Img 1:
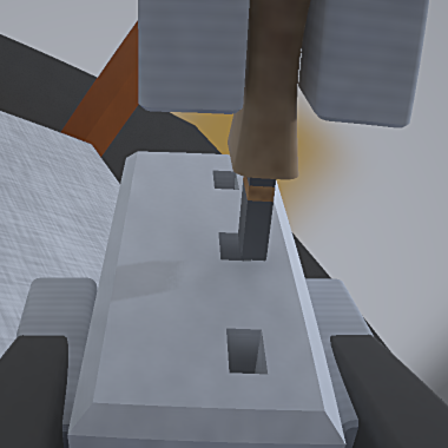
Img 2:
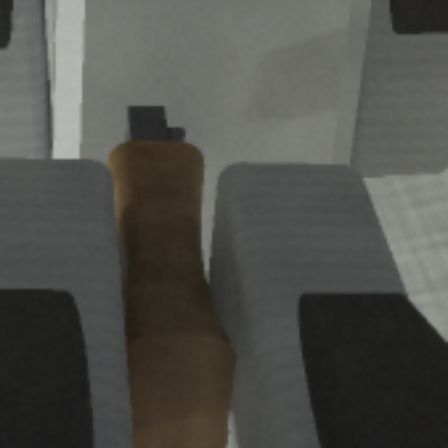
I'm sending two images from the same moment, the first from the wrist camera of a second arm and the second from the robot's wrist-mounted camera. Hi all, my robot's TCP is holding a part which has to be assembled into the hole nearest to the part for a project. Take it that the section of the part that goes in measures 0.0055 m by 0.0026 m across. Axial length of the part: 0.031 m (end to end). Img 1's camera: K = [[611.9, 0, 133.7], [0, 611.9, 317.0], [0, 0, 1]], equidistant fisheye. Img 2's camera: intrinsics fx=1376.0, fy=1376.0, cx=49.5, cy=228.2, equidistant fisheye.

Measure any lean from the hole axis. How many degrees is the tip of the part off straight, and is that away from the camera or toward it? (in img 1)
2°, toward the camera
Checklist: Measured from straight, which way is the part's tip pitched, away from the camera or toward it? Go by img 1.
The tip is pitched 2° toward the camera.
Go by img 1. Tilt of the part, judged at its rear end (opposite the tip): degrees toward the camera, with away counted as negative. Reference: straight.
-2°
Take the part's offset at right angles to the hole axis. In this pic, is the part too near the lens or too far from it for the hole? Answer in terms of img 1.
Too near
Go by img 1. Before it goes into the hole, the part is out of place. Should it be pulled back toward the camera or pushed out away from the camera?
Pushed out
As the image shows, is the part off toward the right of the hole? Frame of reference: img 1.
Yes
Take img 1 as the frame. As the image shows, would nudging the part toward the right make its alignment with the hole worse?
Yes
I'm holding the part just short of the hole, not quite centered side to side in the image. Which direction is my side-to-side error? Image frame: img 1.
Rightward.
